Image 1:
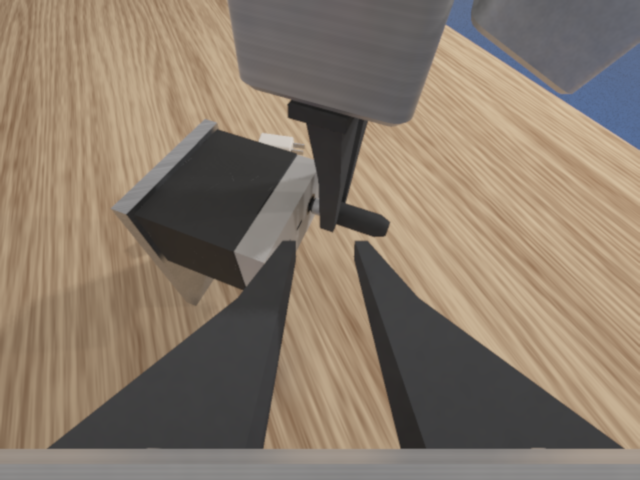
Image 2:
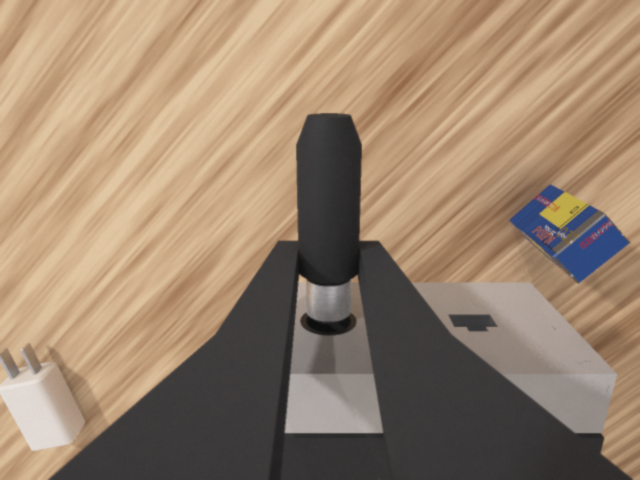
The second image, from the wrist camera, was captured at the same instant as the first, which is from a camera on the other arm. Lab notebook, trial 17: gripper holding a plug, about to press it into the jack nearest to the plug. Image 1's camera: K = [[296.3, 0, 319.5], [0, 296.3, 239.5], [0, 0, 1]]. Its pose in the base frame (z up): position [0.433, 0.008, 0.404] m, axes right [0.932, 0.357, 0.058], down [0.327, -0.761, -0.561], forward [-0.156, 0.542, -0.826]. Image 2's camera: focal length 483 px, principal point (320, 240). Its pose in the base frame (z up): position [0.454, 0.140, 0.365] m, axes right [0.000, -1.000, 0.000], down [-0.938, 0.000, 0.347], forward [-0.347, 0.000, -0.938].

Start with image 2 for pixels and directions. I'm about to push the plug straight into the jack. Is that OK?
Yes. It's lined up and straight, so guide it straight in.
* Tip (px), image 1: (312, 204)
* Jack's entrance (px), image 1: (310, 204)
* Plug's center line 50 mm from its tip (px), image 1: (381, 227)
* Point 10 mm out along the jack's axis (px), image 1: (323, 208)
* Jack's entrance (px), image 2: (328, 320)
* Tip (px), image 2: (328, 316)
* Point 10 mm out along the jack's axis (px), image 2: (328, 288)
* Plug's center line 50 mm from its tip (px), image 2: (329, 134)
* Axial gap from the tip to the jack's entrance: 1.4 mm
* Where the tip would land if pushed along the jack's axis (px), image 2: (328, 320)
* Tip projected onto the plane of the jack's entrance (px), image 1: (310, 204)
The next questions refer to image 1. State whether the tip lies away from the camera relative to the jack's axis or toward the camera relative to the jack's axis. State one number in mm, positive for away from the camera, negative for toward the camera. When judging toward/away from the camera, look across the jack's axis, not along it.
-0.1
